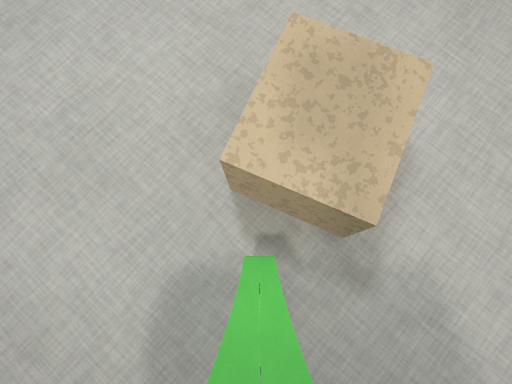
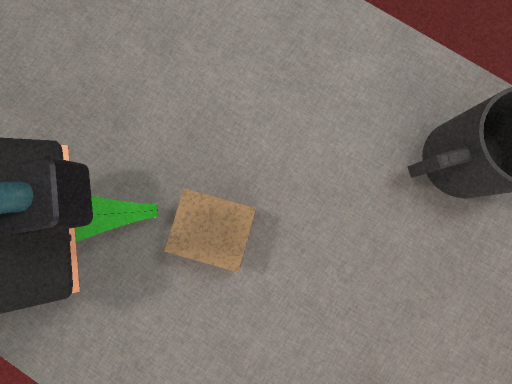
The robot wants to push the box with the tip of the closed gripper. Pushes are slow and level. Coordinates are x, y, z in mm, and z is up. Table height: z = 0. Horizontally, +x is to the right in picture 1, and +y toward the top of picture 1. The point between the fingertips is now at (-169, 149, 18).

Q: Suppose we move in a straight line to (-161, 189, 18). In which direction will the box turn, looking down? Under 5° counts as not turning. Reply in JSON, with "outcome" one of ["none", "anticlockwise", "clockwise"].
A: {"outcome": "clockwise"}

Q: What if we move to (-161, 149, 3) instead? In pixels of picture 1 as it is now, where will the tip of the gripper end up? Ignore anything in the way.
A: (277, 263)
